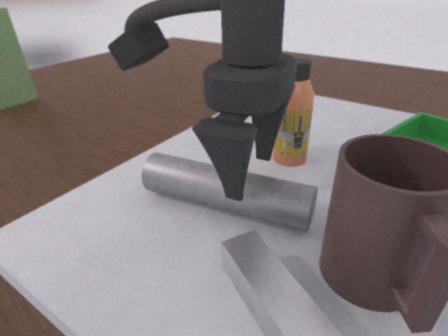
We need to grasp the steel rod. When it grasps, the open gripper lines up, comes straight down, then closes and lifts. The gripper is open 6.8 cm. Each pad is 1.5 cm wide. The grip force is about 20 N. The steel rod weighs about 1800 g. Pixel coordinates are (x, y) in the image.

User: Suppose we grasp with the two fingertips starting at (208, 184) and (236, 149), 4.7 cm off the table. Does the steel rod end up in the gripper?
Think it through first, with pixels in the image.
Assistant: Way in: clear.
Between the pads: nothing. They close 0.5 cm short of it.
Answer: No.
